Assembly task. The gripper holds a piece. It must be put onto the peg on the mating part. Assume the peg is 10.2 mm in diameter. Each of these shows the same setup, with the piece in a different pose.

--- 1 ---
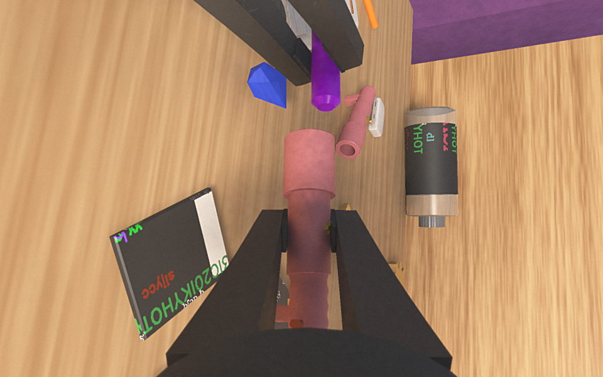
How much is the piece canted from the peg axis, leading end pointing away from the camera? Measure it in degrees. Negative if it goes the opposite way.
0
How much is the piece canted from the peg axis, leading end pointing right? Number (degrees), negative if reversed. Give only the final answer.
0
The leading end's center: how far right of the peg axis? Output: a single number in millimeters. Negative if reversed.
-6
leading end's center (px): x=309, y=138
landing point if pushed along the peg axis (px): x=309, y=110
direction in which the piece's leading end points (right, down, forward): [0.01, -0.96, 0.29]
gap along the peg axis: 11 mm

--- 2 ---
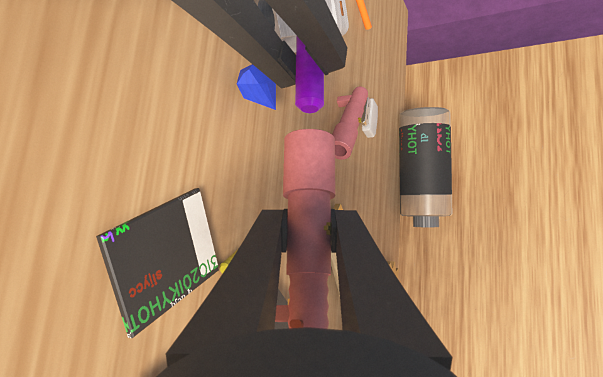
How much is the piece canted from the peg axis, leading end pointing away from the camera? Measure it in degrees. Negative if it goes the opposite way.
0
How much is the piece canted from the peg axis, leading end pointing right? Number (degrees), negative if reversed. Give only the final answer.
0
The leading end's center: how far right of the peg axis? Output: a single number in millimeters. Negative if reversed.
0
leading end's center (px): x=309, y=138
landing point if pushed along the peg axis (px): x=309, y=109
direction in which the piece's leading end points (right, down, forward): [0.01, -0.96, 0.29]
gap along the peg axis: 11 mm

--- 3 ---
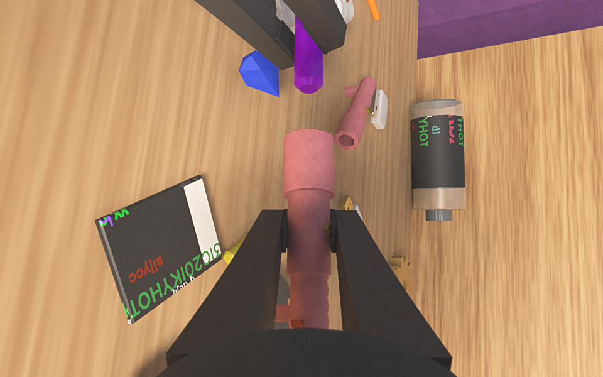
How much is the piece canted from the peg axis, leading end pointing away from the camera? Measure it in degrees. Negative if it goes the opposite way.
0
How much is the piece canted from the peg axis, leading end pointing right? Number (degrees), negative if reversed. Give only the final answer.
0
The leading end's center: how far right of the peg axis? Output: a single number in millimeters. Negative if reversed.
0
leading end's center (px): x=308, y=138
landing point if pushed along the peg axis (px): x=309, y=96
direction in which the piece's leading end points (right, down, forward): [0.00, -0.96, 0.29]
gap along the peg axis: 16 mm

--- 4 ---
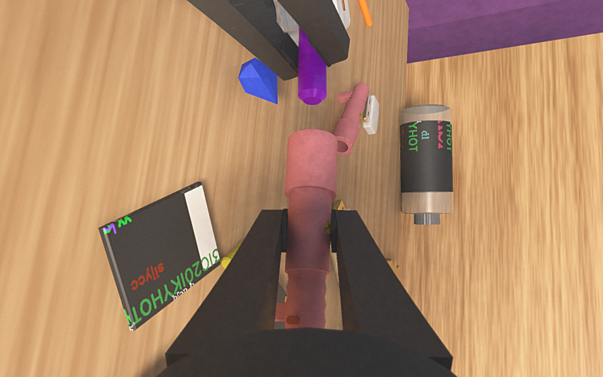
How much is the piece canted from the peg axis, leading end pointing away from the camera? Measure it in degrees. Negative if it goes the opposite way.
+4
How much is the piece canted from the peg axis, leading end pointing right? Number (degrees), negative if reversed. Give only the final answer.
+2
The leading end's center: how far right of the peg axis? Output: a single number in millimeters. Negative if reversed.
0
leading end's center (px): x=312, y=140
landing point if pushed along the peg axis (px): x=312, y=105
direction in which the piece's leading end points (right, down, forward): [0.05, -0.93, 0.35]
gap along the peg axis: 13 mm

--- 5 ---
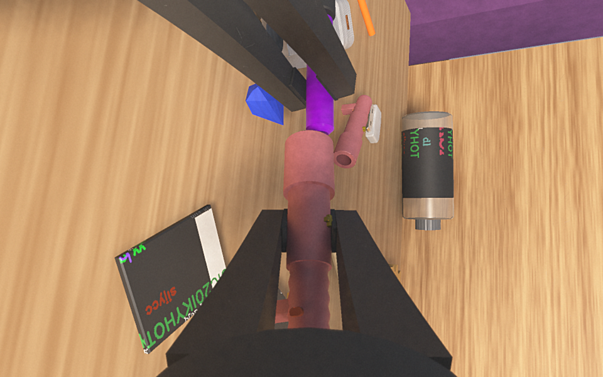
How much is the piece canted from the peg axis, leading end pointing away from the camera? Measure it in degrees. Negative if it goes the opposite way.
+14
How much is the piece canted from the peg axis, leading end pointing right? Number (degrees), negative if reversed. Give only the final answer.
0
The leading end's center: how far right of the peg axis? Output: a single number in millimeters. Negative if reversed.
-4
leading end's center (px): x=309, y=144
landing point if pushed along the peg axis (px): x=309, y=133
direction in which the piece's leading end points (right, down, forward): [0.01, -0.87, 0.49]
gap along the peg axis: 4 mm

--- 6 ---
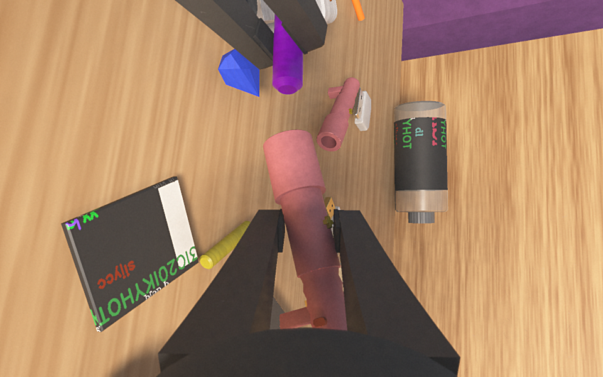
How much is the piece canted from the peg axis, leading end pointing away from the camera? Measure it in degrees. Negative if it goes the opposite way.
+3
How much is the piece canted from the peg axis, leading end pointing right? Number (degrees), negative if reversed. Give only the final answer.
-14
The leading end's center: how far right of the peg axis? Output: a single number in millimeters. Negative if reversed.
0
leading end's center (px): x=287, y=141
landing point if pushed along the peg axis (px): x=288, y=104
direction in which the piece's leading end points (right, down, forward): [-0.23, -0.92, 0.32]
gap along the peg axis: 14 mm

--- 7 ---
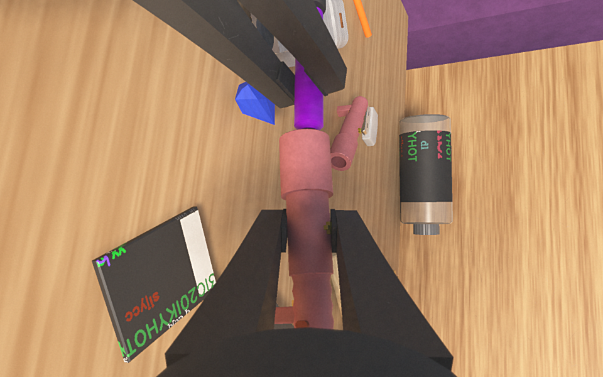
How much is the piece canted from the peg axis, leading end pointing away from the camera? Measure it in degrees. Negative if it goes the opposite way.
-1
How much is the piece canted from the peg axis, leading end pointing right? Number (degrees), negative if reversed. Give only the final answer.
-3
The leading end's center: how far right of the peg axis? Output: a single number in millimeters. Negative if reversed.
-2
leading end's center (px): x=304, y=138
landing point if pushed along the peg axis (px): x=304, y=130
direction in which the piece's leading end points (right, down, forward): [-0.05, -0.96, 0.27]
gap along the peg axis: 3 mm

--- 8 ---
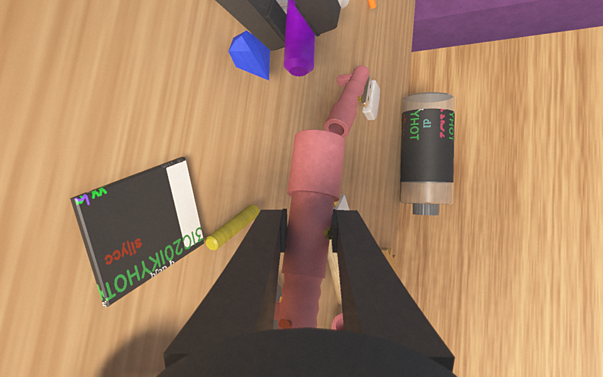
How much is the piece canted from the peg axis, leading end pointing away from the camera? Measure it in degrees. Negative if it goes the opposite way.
-3
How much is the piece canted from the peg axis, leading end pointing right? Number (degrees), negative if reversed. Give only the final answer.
+5
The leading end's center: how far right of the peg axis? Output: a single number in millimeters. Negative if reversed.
+8
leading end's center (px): x=320, y=138
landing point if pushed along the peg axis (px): x=321, y=85
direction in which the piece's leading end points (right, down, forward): [0.13, -0.97, 0.21]
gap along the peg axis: 20 mm
